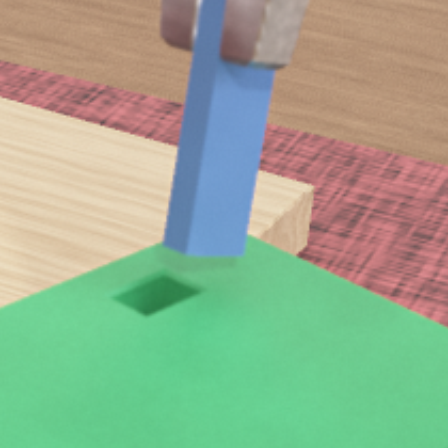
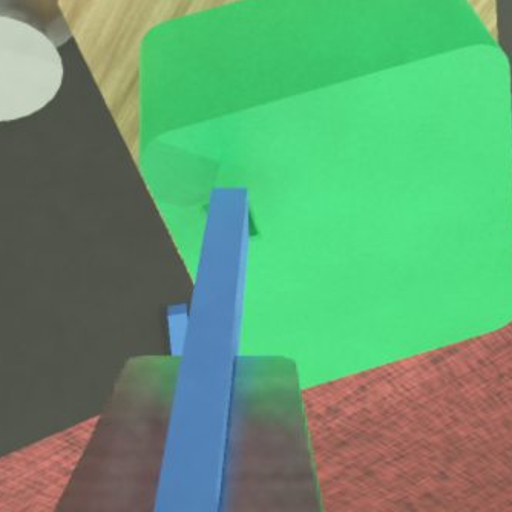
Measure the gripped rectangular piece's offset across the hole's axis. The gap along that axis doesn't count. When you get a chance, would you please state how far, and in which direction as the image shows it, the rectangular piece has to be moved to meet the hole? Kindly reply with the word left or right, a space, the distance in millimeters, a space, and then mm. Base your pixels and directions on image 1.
left 4.9 mm
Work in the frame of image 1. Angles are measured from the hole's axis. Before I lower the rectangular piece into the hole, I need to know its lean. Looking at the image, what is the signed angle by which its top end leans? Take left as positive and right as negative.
-3.3°
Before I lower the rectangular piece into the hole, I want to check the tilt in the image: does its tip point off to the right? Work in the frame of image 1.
No
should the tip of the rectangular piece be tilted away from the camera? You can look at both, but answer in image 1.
yes
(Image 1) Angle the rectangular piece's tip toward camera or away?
away
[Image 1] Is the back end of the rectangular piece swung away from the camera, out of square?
Yes
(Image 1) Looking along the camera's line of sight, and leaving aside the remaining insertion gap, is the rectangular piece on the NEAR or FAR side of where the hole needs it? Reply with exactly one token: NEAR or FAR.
FAR
